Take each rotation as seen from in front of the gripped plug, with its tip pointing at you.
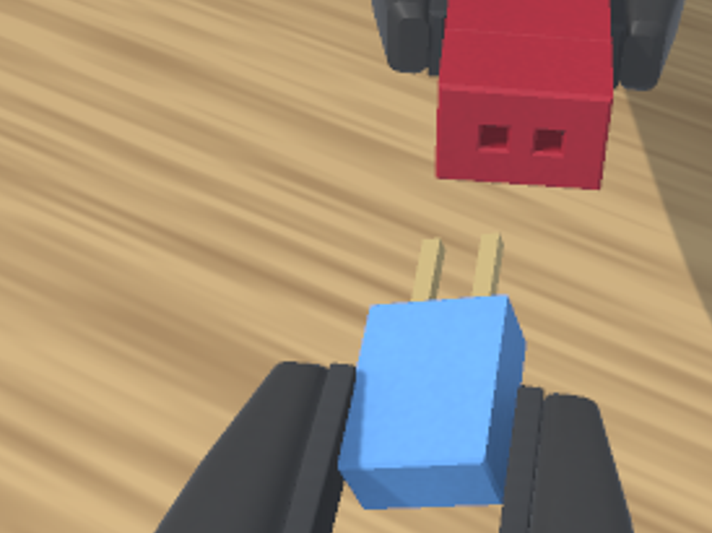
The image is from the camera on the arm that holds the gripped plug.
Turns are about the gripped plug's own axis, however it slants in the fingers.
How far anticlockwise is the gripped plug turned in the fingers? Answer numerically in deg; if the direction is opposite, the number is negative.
-17
